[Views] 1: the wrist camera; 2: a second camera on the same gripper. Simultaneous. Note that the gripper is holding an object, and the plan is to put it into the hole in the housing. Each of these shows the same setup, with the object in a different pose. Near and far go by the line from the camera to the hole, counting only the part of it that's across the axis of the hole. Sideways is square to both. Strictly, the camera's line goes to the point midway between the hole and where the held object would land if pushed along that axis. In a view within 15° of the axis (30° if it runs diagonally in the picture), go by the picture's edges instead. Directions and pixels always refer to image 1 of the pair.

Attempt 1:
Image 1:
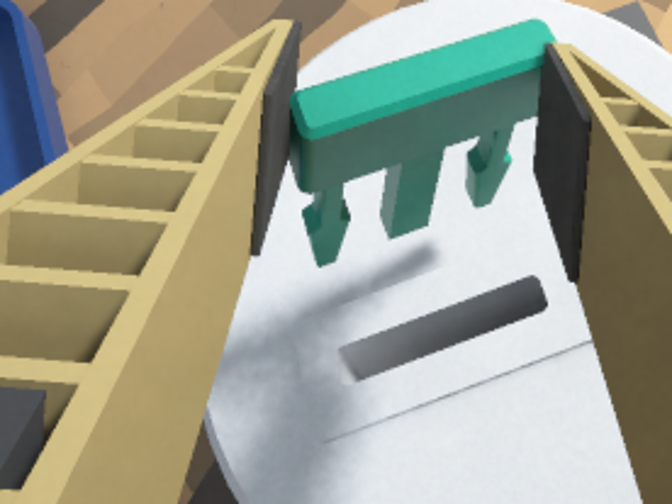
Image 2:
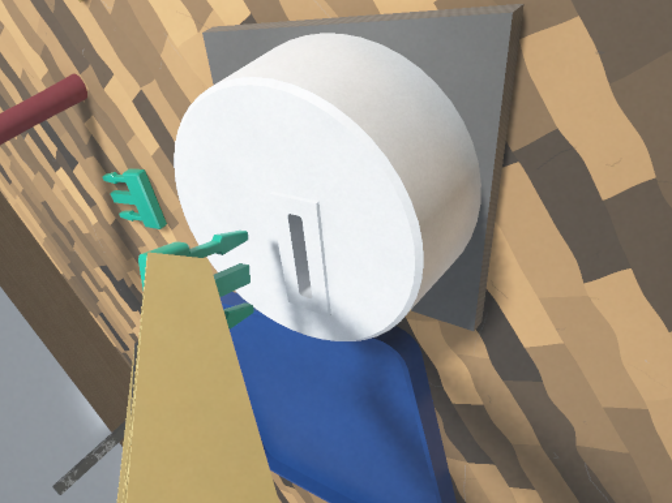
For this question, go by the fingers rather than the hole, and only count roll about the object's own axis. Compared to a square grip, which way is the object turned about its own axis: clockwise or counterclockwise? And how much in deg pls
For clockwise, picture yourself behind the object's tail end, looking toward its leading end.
25° counterclockwise

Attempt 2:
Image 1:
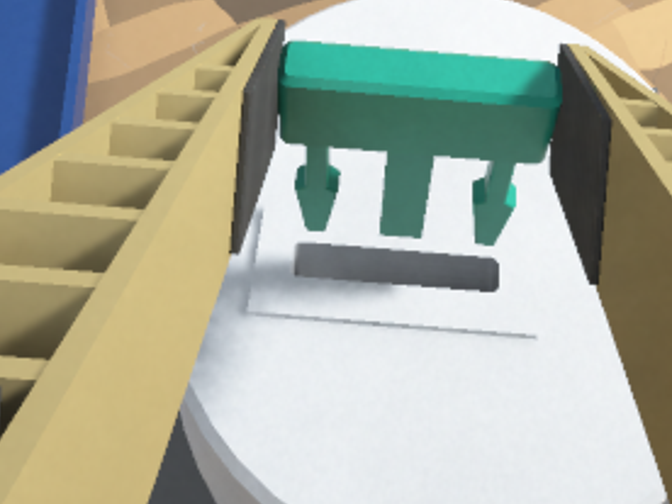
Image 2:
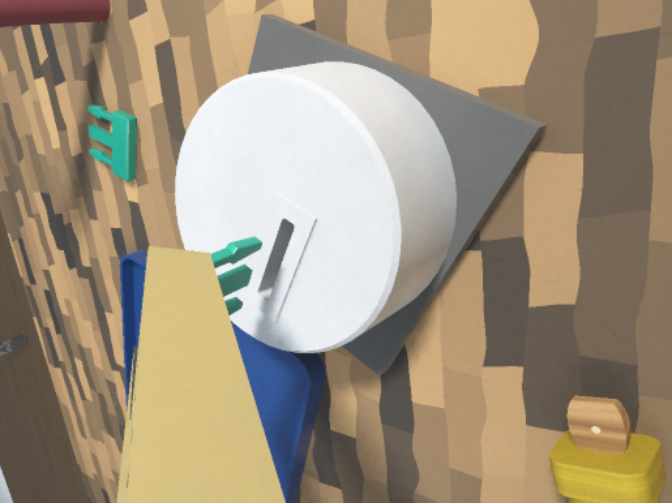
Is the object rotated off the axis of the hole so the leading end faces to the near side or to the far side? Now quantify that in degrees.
0°
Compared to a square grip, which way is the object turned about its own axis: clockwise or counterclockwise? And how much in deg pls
0°

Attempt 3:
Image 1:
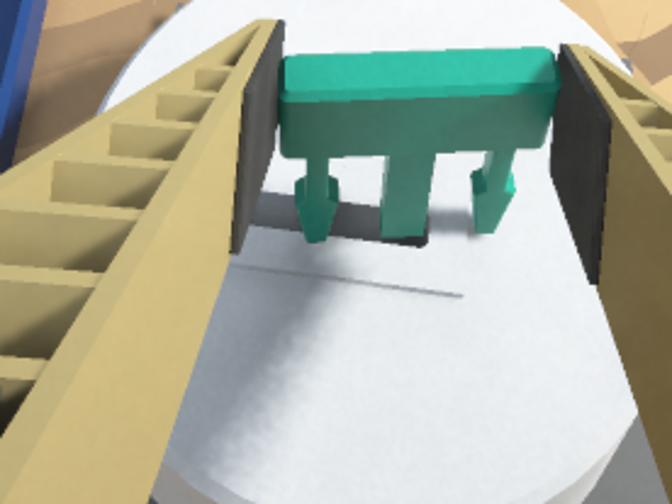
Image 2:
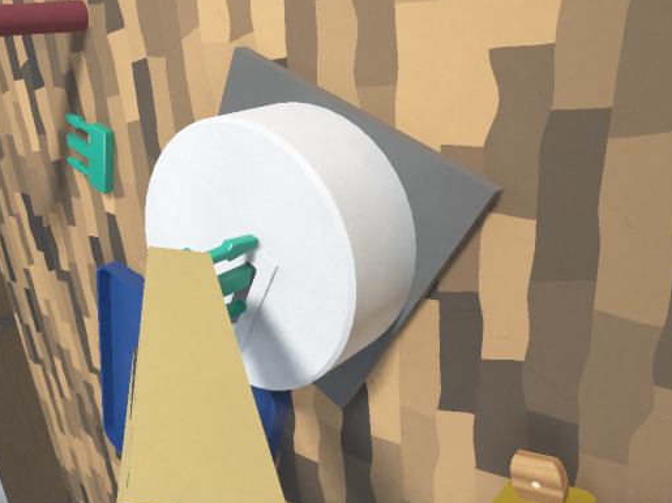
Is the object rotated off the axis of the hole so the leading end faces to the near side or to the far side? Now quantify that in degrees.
0°
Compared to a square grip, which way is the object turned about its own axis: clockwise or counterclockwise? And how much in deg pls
8° counterclockwise

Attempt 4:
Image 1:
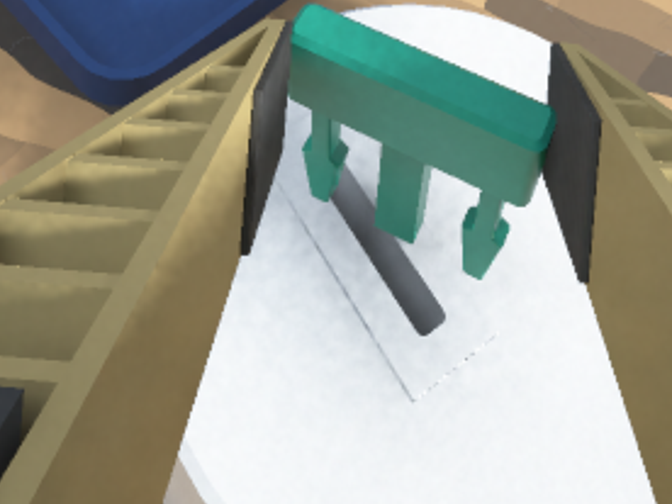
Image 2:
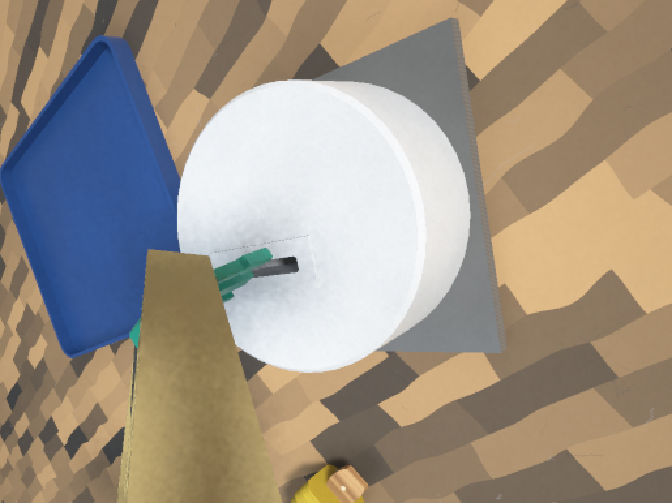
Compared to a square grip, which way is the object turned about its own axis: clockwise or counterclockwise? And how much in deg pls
22° clockwise

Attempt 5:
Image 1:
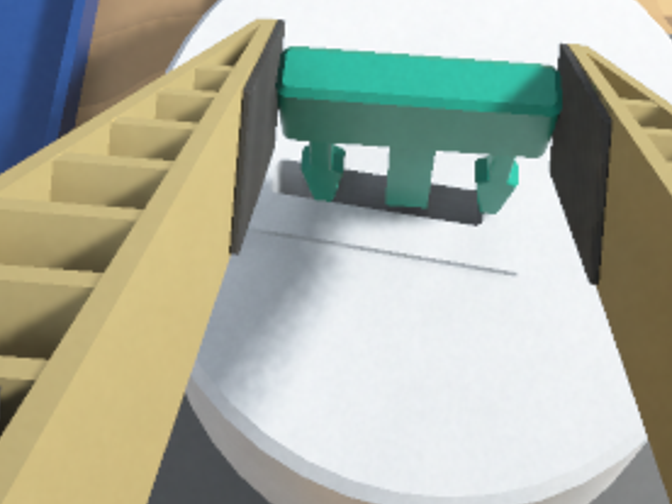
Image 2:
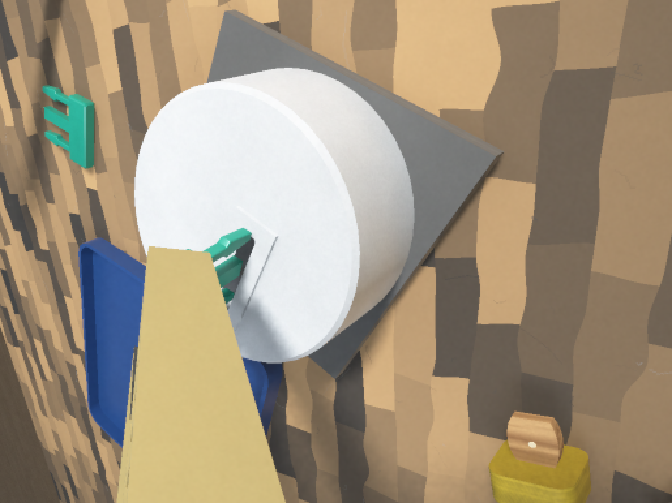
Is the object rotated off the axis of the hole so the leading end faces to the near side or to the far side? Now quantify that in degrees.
5° to the far side
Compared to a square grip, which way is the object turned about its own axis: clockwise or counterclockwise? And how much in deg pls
0°
